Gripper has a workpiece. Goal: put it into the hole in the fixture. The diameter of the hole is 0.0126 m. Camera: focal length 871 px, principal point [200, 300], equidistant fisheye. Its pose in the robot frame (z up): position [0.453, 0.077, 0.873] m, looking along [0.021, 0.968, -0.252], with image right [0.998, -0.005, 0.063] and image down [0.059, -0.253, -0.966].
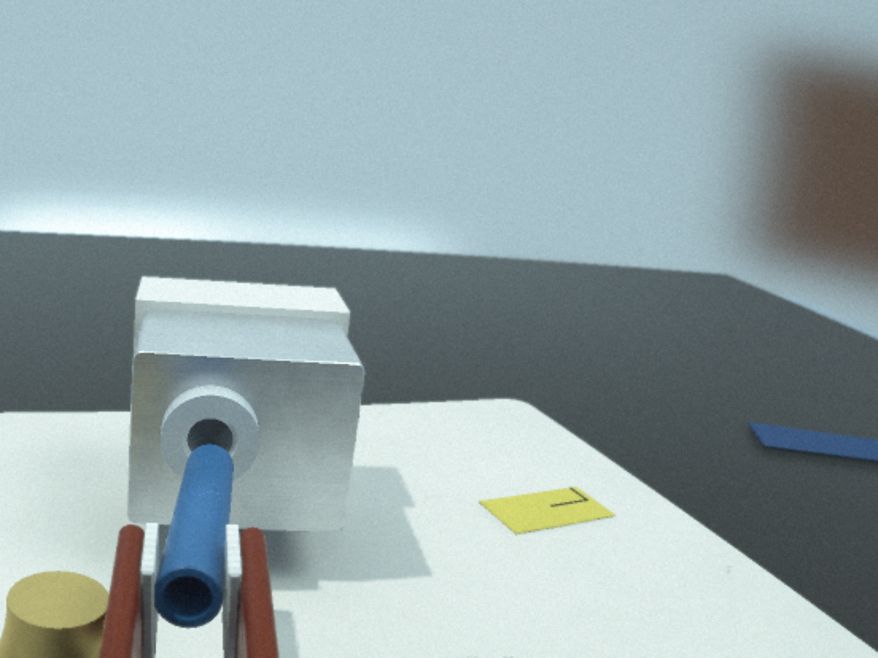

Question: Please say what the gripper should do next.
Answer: Swing the workpiece's back end 3 degrees right and 9 degrees to the far side, pivoting on its tip. Move the workpiece 2.2 mm to the near side. Then guide it straight in.

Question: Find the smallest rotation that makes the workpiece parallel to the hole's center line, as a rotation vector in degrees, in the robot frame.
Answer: [8, 0, 4]

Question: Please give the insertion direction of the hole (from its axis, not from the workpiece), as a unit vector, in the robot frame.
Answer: [0.01, 1.00, 0.00]

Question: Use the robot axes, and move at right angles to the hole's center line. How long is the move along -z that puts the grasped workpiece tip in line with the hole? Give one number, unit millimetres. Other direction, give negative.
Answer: -2.2

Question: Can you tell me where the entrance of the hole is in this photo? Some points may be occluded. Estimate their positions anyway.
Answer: [210, 441]

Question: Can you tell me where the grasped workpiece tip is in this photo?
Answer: [210, 467]

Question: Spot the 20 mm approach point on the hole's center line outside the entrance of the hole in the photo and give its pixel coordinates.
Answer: [210, 473]

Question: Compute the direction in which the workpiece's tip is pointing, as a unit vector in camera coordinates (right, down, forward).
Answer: [0.06, -0.11, 0.99]

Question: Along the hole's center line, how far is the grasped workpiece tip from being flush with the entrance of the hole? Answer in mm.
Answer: 11.5 mm

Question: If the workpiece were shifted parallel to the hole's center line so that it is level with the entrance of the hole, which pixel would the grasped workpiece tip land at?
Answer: [209, 449]

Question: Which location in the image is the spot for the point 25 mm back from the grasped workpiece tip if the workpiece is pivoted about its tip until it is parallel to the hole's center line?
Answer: [211, 512]
